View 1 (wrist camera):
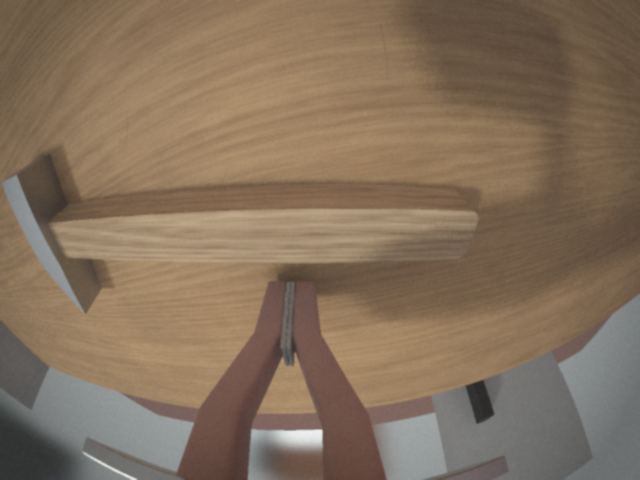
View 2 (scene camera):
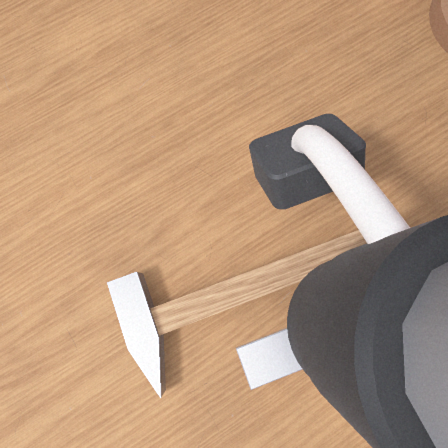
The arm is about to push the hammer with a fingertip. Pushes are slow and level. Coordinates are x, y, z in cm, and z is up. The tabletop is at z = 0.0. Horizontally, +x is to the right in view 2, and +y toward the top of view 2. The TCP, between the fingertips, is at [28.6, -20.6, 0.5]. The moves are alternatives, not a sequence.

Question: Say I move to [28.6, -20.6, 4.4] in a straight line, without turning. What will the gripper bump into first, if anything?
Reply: Nothing

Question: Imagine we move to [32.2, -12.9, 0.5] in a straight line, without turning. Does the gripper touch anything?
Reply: Yes

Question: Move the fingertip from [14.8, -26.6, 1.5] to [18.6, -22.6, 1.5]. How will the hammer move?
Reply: It slides, and turns counterclockwise by about 35° (seen from above).

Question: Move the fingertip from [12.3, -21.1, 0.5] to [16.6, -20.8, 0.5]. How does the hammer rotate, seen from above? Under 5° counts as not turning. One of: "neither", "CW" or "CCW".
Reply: neither

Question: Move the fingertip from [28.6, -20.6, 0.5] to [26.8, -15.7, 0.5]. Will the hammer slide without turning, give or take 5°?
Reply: No

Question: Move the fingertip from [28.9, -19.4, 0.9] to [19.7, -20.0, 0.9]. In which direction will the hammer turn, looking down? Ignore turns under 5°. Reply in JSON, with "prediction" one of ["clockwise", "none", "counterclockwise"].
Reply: {"prediction": "counterclockwise"}

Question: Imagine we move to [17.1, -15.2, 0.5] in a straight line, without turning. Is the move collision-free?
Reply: No.

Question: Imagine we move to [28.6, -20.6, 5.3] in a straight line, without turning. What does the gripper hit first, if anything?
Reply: Nothing

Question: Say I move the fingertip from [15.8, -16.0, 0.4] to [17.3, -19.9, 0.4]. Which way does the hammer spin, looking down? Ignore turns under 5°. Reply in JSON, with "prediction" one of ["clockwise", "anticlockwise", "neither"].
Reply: {"prediction": "neither"}
